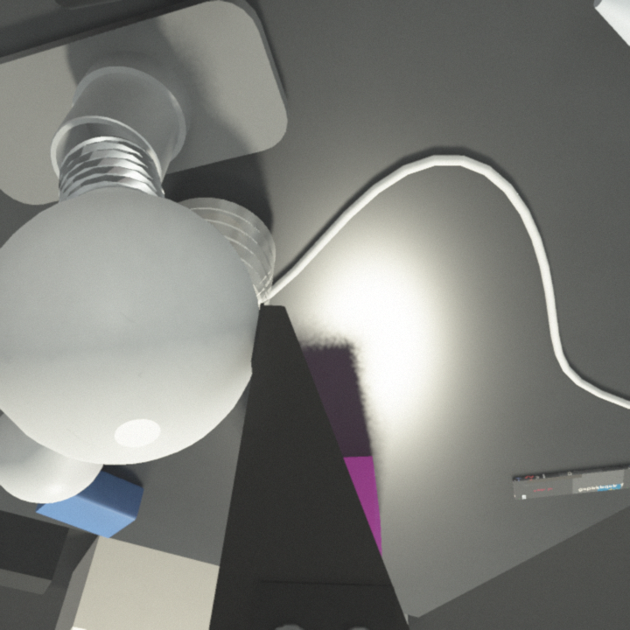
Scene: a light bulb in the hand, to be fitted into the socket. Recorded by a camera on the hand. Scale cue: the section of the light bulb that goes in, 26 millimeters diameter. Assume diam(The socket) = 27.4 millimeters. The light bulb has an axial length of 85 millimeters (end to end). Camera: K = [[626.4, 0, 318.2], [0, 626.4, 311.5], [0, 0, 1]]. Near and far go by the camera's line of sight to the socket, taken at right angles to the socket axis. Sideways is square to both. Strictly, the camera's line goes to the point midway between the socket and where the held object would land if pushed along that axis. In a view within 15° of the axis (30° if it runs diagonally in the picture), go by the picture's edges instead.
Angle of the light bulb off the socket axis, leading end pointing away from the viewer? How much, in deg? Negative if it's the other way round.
11
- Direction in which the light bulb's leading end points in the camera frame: [-0.28, -0.67, 0.69]
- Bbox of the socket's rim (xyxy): [56, 123, 154, 207]
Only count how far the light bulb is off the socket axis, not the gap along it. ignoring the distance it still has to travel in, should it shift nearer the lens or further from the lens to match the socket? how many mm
further from the lens, 5.4 mm
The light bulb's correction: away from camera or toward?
Away from the camera.
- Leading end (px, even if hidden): [110, 177]
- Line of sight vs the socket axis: 37 degrees
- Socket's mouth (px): [105, 167]
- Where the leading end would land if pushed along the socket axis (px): [120, 157]
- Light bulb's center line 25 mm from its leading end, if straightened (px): [81, 234]
